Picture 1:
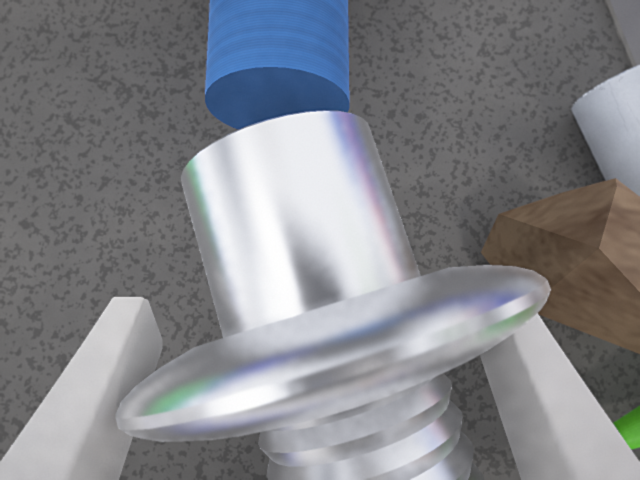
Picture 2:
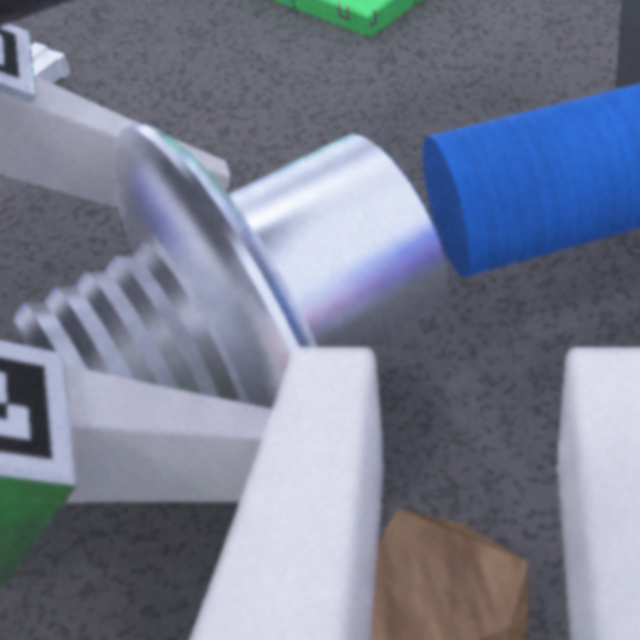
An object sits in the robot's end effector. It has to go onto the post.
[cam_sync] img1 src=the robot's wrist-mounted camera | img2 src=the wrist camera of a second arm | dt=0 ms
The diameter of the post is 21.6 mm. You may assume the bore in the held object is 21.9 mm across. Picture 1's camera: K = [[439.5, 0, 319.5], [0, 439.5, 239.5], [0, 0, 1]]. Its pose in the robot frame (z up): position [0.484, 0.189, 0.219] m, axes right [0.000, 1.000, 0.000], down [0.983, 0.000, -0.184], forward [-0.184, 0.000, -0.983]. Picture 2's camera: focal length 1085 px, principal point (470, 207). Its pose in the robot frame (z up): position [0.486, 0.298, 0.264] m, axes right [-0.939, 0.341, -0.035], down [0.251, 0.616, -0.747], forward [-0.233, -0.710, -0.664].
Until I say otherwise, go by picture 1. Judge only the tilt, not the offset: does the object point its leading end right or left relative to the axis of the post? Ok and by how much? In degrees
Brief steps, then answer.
Leading end at (277, 159)
30 mm back along its center line: (338, 358)
If it were straight, that would be at (273, 369)
The difference has a component of 64.9 px right
At about 7.28 px/mm, that's 64.9 / 7.28 = 8.9 mm
Its rear end leans asin(8.9 / 30) = 17° that way, so its leading end points left
=> 17° left
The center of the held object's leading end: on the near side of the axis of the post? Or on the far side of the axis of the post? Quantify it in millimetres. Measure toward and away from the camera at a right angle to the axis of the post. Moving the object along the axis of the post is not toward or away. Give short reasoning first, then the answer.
Picture 1: leading end at (277, 159), post at (278, 107)
Picture 2: leading end at (392, 222), post at (445, 207)
Let g be the gap along the axis, d the offset away from picture 1's camera, and s the offset to the right in picture 1
s ≈ 0.1 mm
In picture 1 it looks 7.4 mm out along the axis: 0.89 g + 0.46 d = 7.4
In picture 2 it looks 0.1 mm across the axis (down is positive): 0.66 d + 0.75 s = 0.1
Solving: g = 8.3 mm, d = 0.0 mm
=> 0.0 mm
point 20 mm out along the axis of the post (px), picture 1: (275, 236)
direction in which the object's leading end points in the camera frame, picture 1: [-0.30, -0.94, 0.15]
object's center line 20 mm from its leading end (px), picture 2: (273, 286)
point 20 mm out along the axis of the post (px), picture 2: (313, 242)
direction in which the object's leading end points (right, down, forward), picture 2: [0.79, -0.44, 0.41]
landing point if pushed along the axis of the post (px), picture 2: (445, 207)
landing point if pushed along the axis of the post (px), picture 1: (278, 107)
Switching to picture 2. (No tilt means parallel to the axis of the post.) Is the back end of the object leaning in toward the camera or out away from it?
toward
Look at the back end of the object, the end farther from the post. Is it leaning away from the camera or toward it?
Toward it
